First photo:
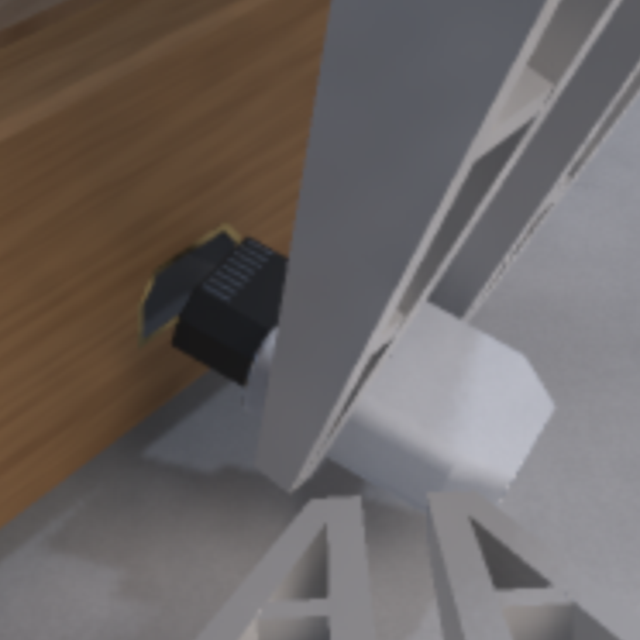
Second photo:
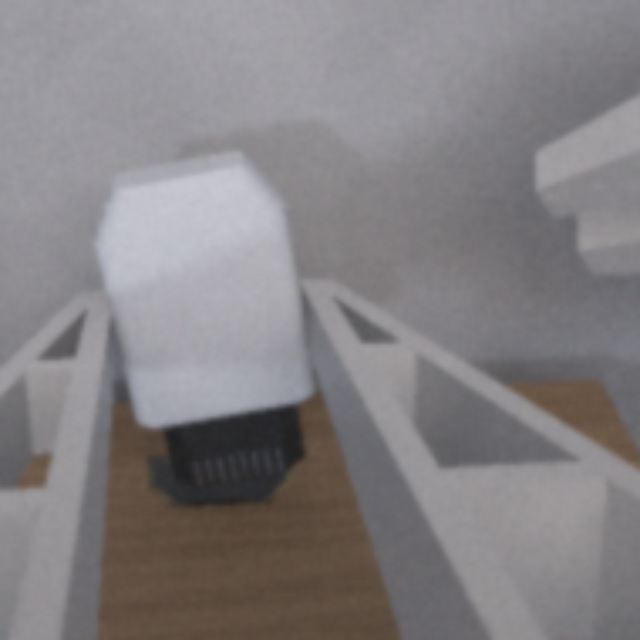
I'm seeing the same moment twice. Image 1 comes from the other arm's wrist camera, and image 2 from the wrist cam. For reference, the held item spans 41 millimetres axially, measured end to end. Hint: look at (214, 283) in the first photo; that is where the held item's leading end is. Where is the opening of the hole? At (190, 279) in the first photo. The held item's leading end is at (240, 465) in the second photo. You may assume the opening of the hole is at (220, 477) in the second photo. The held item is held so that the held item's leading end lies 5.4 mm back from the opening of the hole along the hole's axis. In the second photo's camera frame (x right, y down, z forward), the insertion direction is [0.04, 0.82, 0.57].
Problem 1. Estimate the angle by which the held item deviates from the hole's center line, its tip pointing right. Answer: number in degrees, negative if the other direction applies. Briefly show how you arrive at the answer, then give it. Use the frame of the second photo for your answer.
Tip at (240, 465)
30 mm back along its center line: (196, 255)
If it were straight, that would be at (239, 281)
The difference has a component of 43.5 px left
At about 8.5 px/mm, that's 43.5 / 8.5 = 5.1 mm
Its tail end leans asin(5.1 / 30) = 10° that way, so its tip points right
Answer: 10
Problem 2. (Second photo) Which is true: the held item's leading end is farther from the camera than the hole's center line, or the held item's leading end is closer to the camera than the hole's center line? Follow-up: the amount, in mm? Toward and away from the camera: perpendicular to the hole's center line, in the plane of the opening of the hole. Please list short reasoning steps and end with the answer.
The second photo: tip at (240, 465), hole at (220, 477)
The first photo: tip at (214, 283), hole at (190, 279)
Let g be the gap along the axis, d the offset away from the second photo's camera, and s the offset to the right in the second photo
s ≈ 2.7 mm
In the second photo it looks 1.5 mm out along the axis: 0.68 g + 0.73 d - 0.01 s = 1.5
In the first photo it looks -0.7 mm across the axis (down is positive): 0.81 d + 0.59 s = -0.7
Solving: g = 5.3 mm, d = -2.8 mm
Answer: closer, 2.8 mm
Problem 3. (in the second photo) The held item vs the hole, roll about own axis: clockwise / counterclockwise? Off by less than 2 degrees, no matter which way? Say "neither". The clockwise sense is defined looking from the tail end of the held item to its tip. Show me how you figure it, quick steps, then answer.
Across its tip, its midline runs from (174, 477) to (305, 454)
Matched to the hole, that would run from (174, 477) to (305, 454)
So it's rolled about 0°
Answer: neither
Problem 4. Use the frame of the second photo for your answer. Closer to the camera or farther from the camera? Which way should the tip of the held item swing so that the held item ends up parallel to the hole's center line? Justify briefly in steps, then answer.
If it were straight, the held item would be seen about 43° from end-on
It's seen about 58° from end-on
Its tail end leans 58 - 43 = 15° farther from the camera, so its tip points closer to the camera
Answer: farther
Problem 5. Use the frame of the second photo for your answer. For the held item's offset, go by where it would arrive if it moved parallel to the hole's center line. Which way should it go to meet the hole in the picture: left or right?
Left
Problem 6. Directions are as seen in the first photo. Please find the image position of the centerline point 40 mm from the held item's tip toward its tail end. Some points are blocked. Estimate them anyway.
(516, 456)
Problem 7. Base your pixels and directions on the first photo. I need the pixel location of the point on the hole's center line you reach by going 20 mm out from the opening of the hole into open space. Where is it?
(328, 341)
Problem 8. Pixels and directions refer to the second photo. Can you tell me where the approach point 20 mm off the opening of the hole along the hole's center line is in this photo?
(218, 367)
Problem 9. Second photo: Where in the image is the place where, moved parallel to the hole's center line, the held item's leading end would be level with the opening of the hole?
(240, 493)
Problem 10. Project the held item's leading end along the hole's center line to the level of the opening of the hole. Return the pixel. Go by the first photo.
(177, 266)
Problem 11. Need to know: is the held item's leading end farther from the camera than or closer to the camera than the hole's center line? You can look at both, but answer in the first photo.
closer
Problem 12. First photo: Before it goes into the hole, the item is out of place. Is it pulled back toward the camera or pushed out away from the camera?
Pulled back
